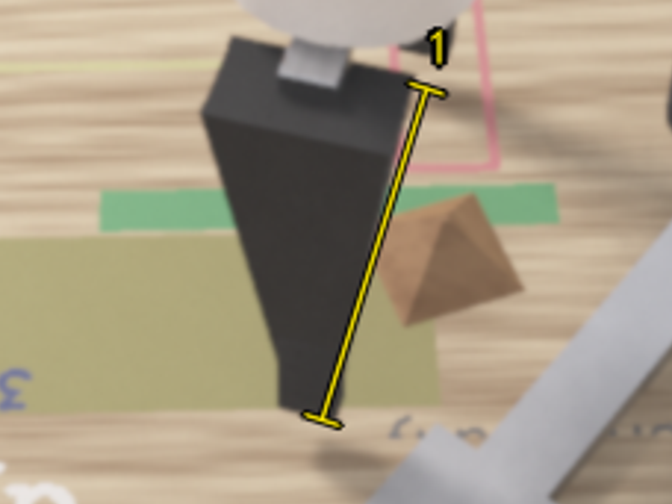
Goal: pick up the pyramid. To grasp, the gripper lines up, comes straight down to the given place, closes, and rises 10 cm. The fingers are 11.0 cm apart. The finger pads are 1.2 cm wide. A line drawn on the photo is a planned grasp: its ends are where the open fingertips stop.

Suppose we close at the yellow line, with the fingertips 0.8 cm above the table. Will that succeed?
No
